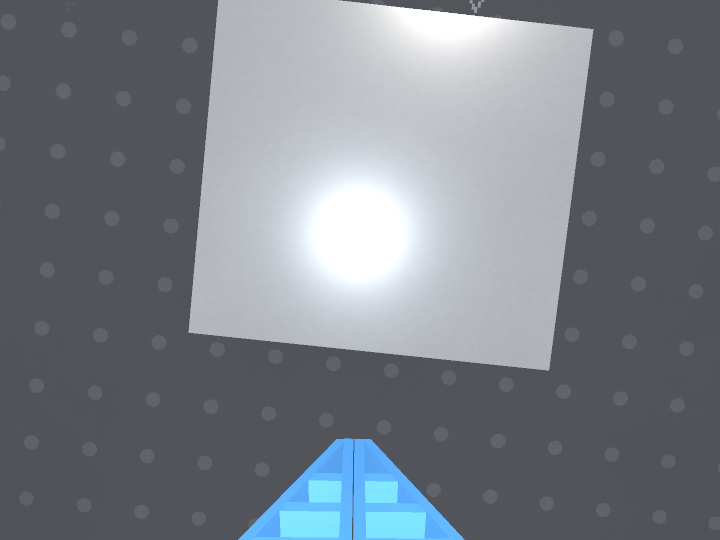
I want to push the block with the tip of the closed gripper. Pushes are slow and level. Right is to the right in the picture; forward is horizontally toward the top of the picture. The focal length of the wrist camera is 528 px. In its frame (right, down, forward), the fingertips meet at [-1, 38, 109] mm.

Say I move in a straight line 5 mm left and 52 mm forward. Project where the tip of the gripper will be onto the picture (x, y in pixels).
[327, 199]

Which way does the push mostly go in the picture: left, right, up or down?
up

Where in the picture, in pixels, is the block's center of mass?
[377, 201]

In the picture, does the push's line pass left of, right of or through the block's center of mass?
Left of it

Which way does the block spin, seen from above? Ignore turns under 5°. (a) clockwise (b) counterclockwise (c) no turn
a

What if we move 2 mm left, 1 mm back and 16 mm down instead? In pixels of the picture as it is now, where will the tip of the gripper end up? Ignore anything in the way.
[347, 431]

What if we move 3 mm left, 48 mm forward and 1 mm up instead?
[338, 222]

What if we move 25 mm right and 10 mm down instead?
[463, 436]
